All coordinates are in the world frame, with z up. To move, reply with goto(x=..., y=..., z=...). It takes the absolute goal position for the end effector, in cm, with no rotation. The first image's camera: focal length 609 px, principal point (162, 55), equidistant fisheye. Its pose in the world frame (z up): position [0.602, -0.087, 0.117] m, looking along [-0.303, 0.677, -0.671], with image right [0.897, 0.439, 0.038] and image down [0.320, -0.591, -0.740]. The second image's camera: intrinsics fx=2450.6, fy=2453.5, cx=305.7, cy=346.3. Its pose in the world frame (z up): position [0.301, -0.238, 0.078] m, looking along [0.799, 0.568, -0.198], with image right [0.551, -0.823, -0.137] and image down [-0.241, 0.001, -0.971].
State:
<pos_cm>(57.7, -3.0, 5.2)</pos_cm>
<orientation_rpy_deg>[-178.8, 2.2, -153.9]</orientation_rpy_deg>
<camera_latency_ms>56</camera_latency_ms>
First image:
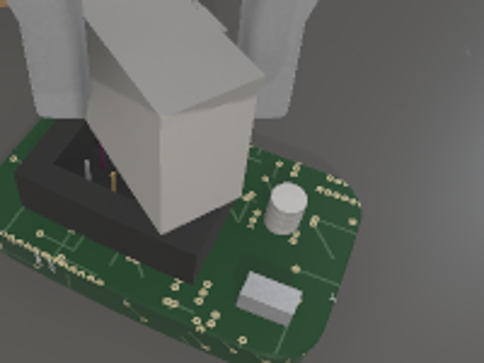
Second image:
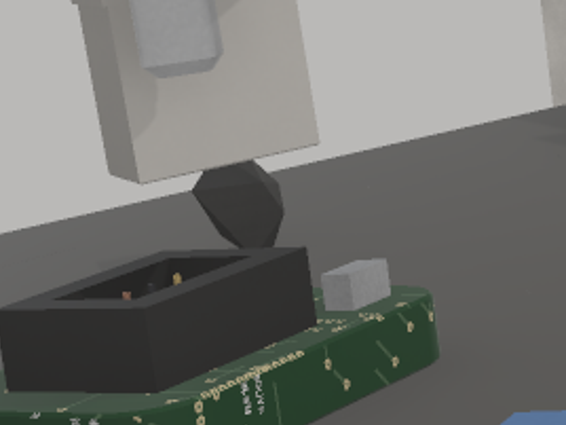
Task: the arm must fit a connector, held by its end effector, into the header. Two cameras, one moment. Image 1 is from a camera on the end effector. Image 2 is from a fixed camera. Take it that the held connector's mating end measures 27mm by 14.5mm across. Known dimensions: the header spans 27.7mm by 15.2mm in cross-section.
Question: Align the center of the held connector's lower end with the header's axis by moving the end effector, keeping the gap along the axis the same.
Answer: goto(x=56.9, y=-2.3, z=5.2)
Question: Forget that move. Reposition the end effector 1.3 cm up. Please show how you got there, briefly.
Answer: Now at (57.7, -3.0, 5.2)
Move by (0.0, 0.0, 1.3)
x: 57.7 + 0.0 = 57.7
y: -3.0 + 0.0 = -3.0
z: 5.2 + 1.3 = 6.5
=> goto(x=57.7, y=-3.0, z=6.5)
